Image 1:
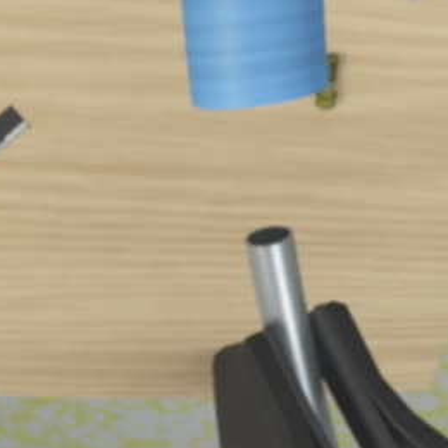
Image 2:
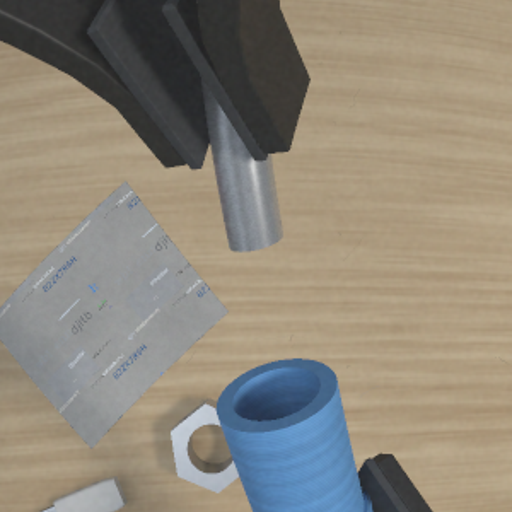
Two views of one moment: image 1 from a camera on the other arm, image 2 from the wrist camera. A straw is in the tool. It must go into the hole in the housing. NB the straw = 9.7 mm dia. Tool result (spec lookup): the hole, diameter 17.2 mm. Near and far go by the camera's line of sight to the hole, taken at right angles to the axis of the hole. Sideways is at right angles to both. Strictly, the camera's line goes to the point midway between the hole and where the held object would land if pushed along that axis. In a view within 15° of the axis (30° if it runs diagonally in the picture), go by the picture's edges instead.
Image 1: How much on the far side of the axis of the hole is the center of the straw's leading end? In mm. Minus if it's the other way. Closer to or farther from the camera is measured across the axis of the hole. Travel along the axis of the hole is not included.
+5.1
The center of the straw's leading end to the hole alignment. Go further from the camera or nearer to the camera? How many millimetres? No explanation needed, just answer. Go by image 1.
5.1 mm nearer
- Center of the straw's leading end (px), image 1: (268, 235)
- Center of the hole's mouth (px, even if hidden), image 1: (260, 91)
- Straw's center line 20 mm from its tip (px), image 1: (287, 327)
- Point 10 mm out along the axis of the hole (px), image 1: (266, 149)
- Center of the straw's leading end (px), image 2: (256, 240)
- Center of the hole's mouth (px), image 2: (276, 392)
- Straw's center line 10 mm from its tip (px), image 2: (246, 185)
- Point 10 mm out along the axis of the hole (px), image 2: (264, 346)
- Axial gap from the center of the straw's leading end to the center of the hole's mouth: 27.8 mm
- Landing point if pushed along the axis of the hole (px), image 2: (285, 376)
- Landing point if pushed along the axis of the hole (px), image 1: (248, 88)
